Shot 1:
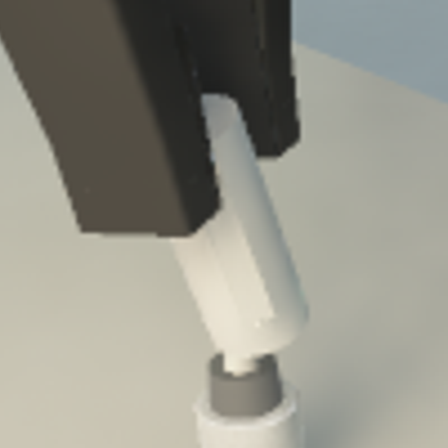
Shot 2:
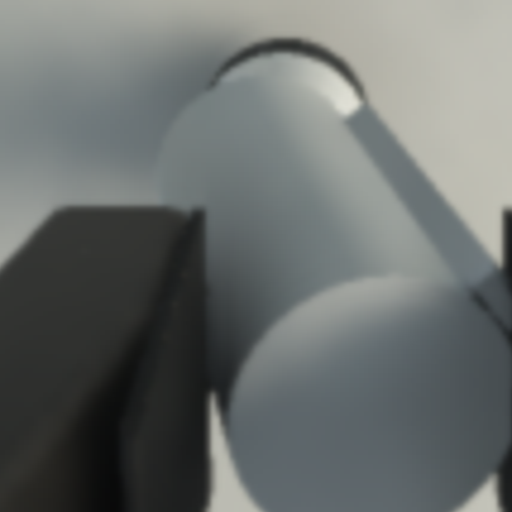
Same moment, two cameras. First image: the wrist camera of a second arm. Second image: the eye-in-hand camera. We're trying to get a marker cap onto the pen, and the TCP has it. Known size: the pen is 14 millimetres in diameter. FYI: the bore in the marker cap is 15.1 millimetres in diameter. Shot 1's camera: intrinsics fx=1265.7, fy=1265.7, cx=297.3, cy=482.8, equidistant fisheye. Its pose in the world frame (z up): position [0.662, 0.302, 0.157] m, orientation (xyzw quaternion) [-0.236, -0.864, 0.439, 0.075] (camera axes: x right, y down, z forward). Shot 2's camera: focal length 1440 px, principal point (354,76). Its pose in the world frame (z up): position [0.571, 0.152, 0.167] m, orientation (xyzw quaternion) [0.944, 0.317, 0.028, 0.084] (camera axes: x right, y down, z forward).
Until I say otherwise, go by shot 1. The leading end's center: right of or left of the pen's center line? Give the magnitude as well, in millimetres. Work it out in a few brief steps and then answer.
Leading end at (261,323), pen at (239,338)
Gap along the axis ≈ 3.8 mm
Pushed straight on, it lands at (263,341)
Its miss has a component of 23.2 px right
Scale that way ≈ 5.55 px/mm
Offset = 23.2 / 5.55 = 4.2 mm
So: right, 4.2 mm
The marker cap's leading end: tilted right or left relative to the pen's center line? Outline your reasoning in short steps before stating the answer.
Leading end at (261,323)
20 mm back along its center line: (226,236)
If it were straight, that would be at (250,222)
The difference has a component of 24.5 px left
At about 5.91 px/mm, that's 24.5 / 5.91 = 4.1 mm
Its back end leans asin(4.1 / 20) = 12° that way, so its leading end points right
So: right
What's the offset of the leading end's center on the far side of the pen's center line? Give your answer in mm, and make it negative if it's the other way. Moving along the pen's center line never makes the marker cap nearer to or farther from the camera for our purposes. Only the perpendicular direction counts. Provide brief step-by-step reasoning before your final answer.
Shot 1: leading end at (261,323), pen at (239,338)
Shot 2: leading end at (258,173), pen at (265,212)
Let g be the gap along the axis, d the offset away from shot 1's camera, and s the offset to the right in shot 1
s ≈ 4.2 mm
In shot 1 it looks 2.2 mm out along the axis: 0.86 g + 0.51 d - 0.01 s = 2.2
In shot 2 it looks -1.4 mm across the axis (right is positive): -0.74 d - 0.68 s = -1.4
Solving: g = 3.8 mm, d = -2.0 mm
So: -2.0
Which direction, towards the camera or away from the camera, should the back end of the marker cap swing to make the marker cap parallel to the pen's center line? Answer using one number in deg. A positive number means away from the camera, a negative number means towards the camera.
8
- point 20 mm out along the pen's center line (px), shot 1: (227,240)
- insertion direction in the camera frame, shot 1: [0.08, 0.79, 0.60]
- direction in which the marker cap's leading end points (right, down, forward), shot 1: [0.27, 0.66, 0.70]
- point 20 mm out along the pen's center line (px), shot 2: (250,282)
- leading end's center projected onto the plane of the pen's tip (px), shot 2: (261,163)
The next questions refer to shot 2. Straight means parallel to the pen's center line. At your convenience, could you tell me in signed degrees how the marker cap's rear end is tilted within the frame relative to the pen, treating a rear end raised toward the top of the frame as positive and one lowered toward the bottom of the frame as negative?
-6°
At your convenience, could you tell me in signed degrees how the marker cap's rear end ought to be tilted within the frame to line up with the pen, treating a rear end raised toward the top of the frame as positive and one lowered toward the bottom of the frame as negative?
+6°
